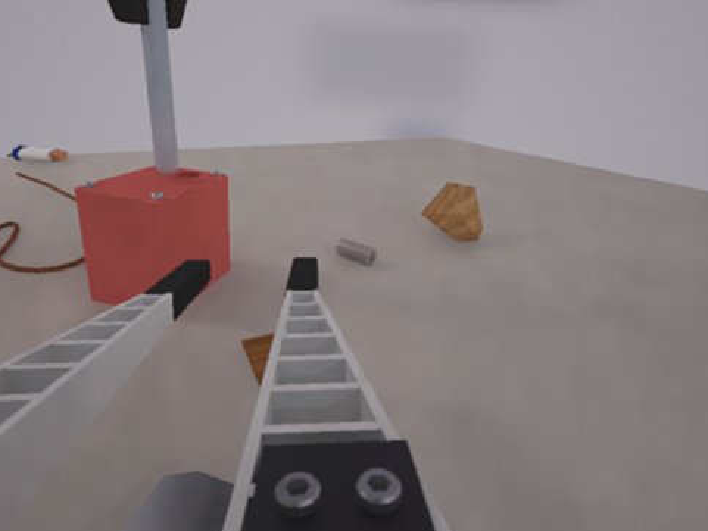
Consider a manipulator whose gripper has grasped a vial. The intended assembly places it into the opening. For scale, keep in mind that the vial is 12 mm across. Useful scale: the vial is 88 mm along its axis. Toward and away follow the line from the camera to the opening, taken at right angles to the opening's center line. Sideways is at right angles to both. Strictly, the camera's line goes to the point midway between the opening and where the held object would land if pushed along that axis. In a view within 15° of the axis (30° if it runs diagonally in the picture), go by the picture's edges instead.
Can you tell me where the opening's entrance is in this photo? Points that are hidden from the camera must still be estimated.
[188, 174]
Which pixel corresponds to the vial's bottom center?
[167, 174]
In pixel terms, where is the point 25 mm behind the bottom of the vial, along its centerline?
[163, 127]
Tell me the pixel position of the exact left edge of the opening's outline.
[175, 174]
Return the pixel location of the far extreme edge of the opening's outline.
[187, 171]
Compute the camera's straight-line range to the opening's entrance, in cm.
25.2 cm
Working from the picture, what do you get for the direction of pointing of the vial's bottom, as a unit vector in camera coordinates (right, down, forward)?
[-0.04, 0.94, 0.33]
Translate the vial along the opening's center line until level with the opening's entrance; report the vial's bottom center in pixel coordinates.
[167, 178]
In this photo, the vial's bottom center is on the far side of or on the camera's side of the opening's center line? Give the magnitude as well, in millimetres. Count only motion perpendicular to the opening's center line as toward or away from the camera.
Can't tell exactly from this view: somewhere between 20 mm to the camera's side and 5 mm to the camera's side. A closer look or another angle would help.
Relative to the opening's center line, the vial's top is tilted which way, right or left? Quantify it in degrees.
1 degree left
